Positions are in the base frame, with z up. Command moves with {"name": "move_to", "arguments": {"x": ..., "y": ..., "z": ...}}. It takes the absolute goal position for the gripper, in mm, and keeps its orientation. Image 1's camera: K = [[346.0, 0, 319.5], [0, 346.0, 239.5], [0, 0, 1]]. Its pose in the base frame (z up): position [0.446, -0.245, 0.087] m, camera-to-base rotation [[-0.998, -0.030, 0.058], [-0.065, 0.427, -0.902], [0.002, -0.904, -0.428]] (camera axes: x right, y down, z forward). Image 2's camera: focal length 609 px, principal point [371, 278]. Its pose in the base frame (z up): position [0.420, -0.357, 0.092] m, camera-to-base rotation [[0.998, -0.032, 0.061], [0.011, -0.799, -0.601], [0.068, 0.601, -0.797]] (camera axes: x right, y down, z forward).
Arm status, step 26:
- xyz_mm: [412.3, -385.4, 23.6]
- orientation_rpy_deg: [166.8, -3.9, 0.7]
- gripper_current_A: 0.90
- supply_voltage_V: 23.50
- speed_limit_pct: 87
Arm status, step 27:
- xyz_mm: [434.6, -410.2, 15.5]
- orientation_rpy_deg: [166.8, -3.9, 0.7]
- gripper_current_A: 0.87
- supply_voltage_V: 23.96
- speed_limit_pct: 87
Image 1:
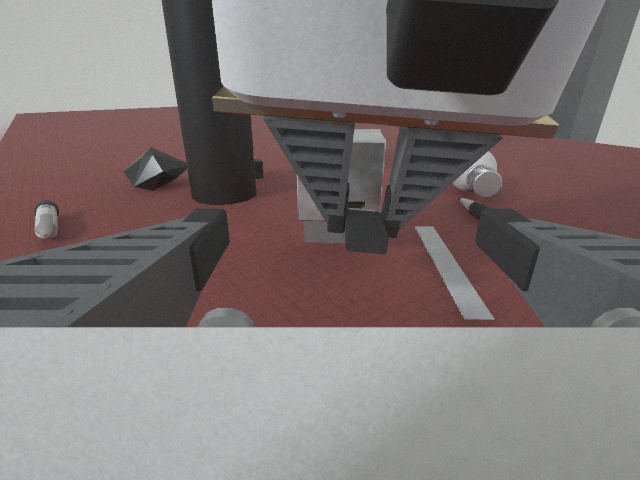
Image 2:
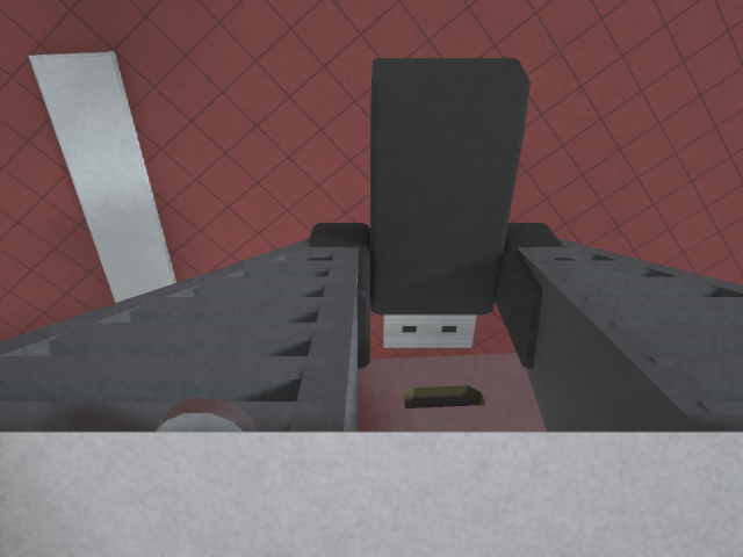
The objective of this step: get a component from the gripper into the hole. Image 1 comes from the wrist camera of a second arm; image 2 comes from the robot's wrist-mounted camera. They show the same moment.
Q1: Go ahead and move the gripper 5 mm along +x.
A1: {"name": "move_to", "arguments": {"x": 439.6, "y": -410.2, "z": 15.5}}
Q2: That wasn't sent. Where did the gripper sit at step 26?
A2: [412.3, -385.4, 23.6]
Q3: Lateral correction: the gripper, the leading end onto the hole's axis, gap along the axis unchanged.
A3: {"name": "move_to", "arguments": {"x": 438.8, "y": -410.2, "z": 14.1}}
